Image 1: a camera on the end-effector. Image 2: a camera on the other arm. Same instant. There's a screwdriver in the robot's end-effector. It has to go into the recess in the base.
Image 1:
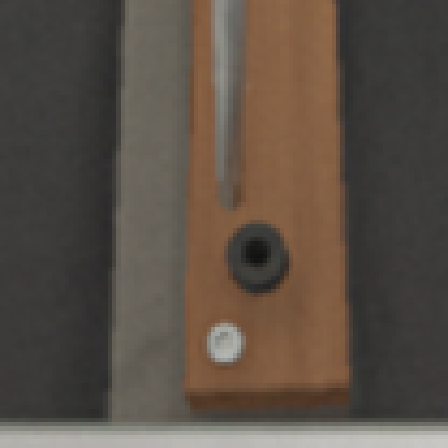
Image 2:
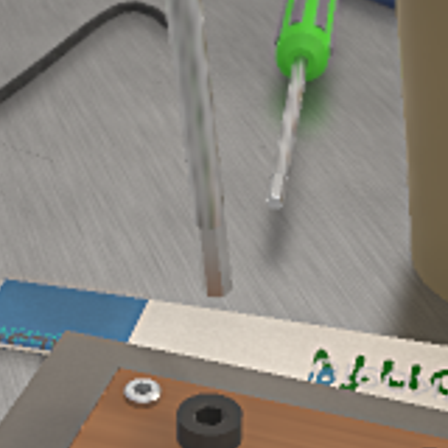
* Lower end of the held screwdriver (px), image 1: [230, 197]
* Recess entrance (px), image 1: [256, 252]
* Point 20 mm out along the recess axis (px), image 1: [237, 189]
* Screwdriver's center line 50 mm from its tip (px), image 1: [230, 33]
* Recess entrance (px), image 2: [209, 413]
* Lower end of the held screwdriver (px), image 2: [217, 290]
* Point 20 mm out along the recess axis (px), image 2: [213, 276]
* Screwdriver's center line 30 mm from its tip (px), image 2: [190, 59]
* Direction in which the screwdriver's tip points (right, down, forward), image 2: [0.13, 0.70, 0.71]
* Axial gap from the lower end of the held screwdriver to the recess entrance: 17.4 mm
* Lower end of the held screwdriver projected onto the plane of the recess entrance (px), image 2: [213, 408]
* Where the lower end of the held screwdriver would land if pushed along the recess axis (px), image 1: [247, 251]
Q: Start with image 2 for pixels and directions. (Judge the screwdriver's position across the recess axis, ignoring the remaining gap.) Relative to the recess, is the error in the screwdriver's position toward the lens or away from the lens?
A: Away from the lens
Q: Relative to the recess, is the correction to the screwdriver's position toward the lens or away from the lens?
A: Toward the lens
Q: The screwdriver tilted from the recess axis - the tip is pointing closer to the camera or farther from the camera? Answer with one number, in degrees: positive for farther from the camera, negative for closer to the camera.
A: +6
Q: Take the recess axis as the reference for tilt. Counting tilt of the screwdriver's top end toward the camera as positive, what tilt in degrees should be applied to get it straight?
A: -6°
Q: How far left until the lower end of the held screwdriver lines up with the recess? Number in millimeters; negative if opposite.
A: +0.5
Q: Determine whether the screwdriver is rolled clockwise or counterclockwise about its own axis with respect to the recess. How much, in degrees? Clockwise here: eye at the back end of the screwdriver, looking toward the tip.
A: Can't tell exactly from this view: probably between 5° clockwise and 30° counterclockwise. I'd look again from closer, or from another side.
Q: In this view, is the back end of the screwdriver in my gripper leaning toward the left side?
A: Yes
